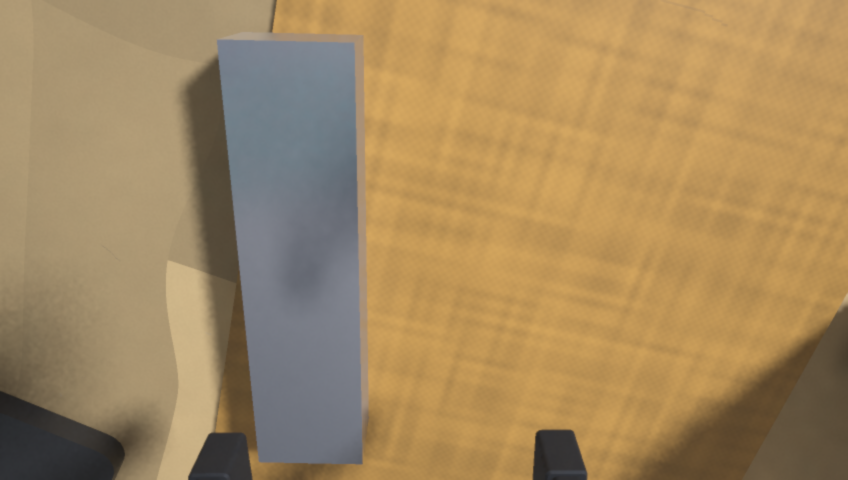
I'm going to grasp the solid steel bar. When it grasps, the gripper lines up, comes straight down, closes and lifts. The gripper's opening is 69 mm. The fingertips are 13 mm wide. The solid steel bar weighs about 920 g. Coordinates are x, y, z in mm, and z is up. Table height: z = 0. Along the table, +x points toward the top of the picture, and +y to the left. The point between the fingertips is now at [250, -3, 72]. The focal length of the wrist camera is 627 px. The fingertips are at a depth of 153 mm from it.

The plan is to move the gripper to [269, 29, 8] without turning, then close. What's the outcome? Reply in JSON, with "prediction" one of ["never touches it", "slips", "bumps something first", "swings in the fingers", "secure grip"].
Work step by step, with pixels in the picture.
Open fingertips: [199, 273] and [410, 271]
Their height above the table: 8 mm
Way in: clear.
The fingers overlap it by 16 mm from their tips.
Width at the pads: 35 mm
Once gripped, the pads press on it head-on.
Weight: about 920 g
Center of mass: [307, 264], 5 mm horizontally from the middle of where it's gripped
The pads can hold that.
Answer: {"prediction": "secure grip"}

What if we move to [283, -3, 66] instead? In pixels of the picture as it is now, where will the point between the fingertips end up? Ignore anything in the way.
[390, 328]
